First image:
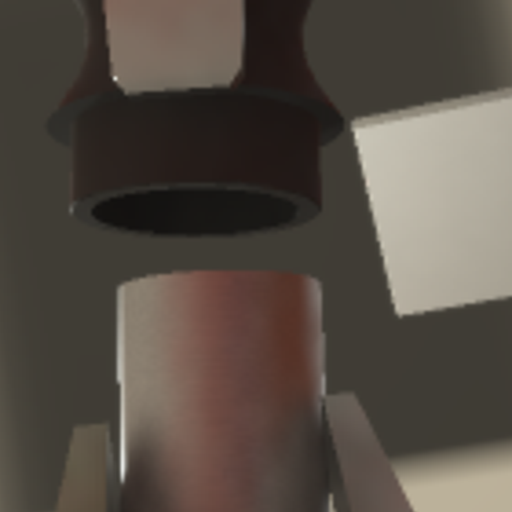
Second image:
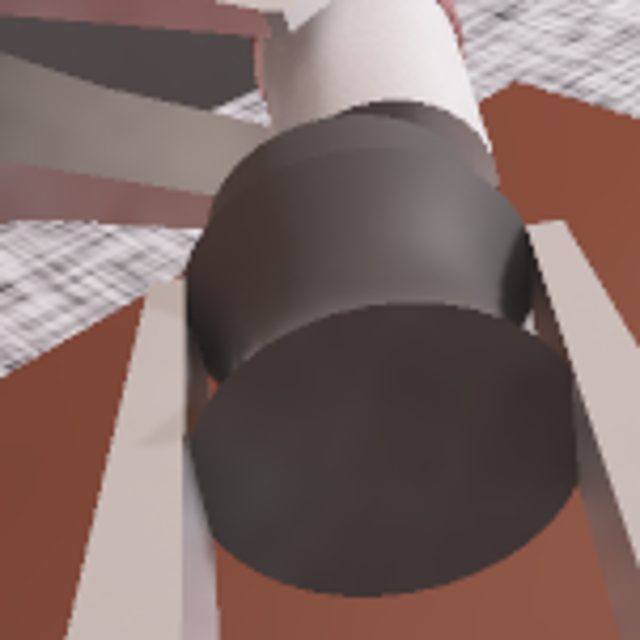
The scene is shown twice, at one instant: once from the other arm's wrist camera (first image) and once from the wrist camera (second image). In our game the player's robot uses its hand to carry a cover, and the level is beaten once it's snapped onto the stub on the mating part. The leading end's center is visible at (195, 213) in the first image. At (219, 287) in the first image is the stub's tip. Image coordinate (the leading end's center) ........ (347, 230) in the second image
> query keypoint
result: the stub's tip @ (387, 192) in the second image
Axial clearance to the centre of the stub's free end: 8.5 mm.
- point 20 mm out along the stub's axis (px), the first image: (215, 133)
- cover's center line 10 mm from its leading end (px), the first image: (195, 135)
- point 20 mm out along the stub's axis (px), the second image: (411, 306)
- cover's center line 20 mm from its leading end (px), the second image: (371, 357)
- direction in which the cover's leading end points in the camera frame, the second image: [-0.10, -0.52, 0.85]
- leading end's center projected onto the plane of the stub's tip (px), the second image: (339, 185)
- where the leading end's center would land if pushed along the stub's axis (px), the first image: (197, 281)
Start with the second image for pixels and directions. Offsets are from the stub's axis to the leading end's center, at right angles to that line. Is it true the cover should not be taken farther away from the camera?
No
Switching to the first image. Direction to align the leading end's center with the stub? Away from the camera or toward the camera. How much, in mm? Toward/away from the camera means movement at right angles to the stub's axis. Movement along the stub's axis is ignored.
5.0 mm away
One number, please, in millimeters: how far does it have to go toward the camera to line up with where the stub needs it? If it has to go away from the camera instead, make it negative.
-5.0 mm
